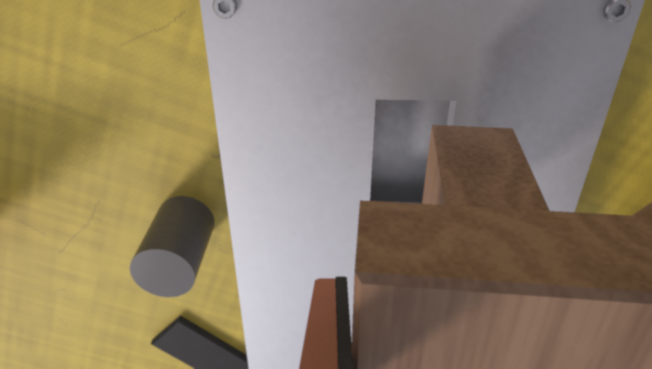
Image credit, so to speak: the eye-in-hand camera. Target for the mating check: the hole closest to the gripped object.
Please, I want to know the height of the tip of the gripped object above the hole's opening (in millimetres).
14 mm
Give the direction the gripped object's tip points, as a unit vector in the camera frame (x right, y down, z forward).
[0.10, -0.55, 0.83]
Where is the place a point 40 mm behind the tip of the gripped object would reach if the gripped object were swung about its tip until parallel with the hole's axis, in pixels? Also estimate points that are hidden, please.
[505, 322]
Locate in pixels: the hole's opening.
[409, 162]
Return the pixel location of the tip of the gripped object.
[461, 188]
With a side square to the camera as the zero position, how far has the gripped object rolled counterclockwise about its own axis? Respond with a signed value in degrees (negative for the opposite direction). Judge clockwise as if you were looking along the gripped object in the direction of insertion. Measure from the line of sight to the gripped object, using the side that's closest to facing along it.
-18
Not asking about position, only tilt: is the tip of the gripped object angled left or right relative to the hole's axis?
right
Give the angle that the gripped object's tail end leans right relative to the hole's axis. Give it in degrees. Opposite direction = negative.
-3
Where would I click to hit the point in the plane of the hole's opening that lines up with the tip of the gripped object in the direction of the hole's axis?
[451, 158]
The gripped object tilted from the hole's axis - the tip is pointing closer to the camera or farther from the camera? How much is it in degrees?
farther, 1°
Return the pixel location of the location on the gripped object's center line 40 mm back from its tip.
[490, 321]
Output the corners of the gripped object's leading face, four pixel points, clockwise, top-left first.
[431, 124], [512, 128], [486, 244], [417, 240]
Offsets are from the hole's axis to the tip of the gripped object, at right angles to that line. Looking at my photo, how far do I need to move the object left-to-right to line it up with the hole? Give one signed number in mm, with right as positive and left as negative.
-10 mm
